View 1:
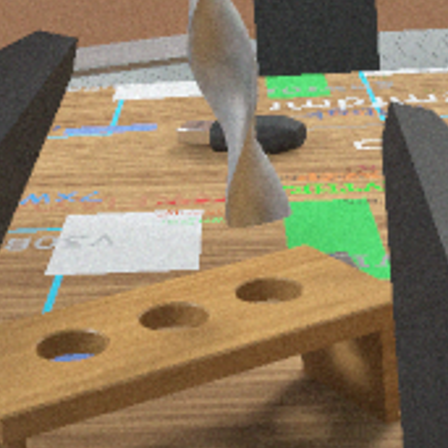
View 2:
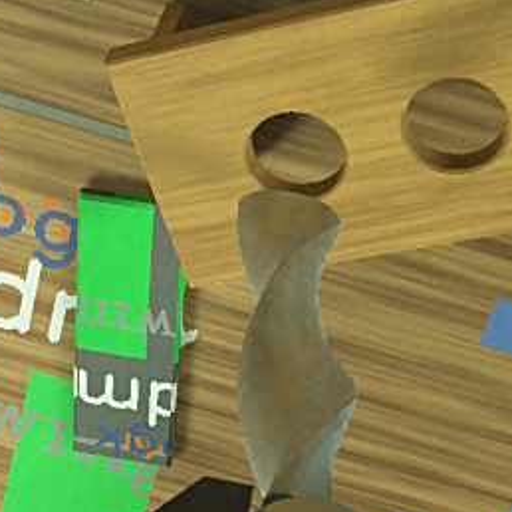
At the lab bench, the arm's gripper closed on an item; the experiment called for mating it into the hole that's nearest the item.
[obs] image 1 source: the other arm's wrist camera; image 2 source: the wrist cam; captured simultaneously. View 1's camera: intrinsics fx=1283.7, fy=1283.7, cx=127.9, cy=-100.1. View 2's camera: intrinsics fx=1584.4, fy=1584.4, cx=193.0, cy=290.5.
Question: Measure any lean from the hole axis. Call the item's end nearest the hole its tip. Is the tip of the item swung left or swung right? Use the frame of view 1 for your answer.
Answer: It's swung right.

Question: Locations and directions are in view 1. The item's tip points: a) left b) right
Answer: b

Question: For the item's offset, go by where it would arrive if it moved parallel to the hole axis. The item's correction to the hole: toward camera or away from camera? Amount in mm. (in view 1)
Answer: Away from camera, 0.7 mm.

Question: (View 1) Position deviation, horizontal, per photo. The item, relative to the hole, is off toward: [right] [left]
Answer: Left

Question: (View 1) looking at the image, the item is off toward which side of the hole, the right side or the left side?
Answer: the left side

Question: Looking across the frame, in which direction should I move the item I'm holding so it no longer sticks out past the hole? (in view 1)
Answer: To the right.
